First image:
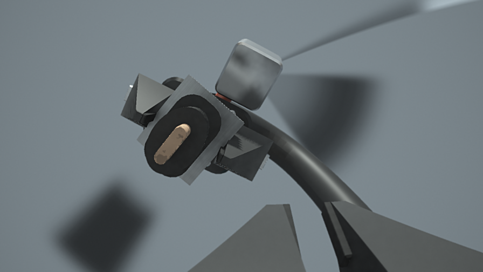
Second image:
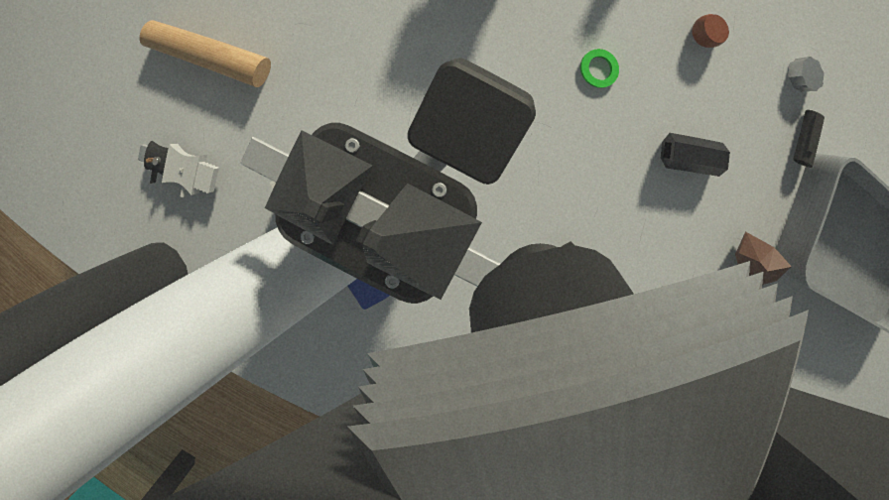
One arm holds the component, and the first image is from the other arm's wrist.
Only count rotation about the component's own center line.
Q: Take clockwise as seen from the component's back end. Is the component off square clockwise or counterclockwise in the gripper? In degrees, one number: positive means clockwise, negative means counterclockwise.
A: -14
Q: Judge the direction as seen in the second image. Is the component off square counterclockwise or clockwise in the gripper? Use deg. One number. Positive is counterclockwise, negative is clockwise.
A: 14
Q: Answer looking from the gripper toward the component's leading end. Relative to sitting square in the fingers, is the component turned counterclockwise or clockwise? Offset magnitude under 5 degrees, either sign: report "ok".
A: Counterclockwise
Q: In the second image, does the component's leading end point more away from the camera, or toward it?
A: Away
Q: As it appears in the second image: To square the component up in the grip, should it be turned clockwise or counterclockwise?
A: Clockwise
